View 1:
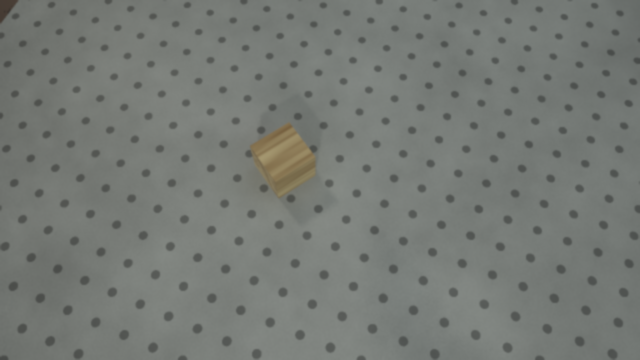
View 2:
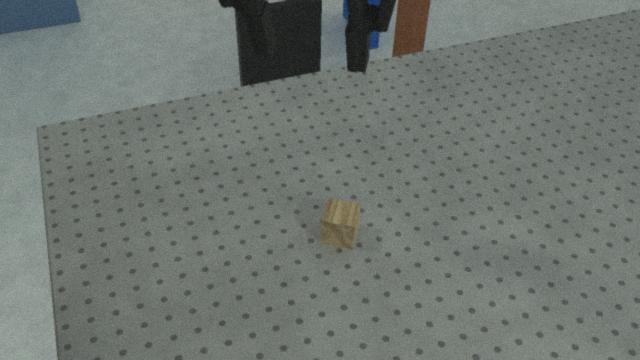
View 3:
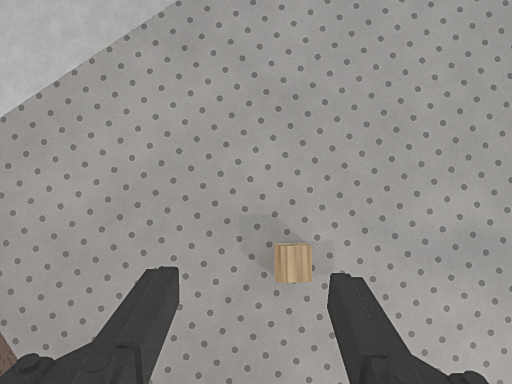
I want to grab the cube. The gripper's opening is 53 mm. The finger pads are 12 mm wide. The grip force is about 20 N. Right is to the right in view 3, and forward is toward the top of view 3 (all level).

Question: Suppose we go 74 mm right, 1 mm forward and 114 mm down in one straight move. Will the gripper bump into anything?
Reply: No
